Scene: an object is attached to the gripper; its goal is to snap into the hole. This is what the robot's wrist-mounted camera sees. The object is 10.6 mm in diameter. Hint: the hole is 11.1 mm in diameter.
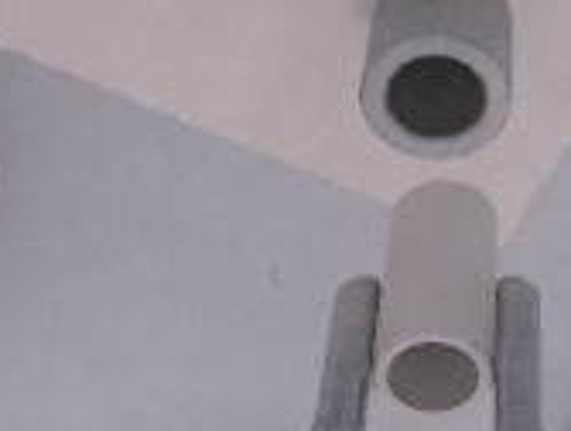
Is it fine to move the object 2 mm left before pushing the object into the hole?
Yes. It's already straight, so go ahead.
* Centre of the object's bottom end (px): (444, 223)
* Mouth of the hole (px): (435, 99)
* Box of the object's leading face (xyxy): [390, 179, 498, 265]
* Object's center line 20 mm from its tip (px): (433, 368)
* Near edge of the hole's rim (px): (439, 57)
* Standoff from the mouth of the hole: 22 mm
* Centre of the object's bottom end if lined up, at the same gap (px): (424, 223)
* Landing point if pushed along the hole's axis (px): (453, 99)
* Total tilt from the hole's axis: 0.0°
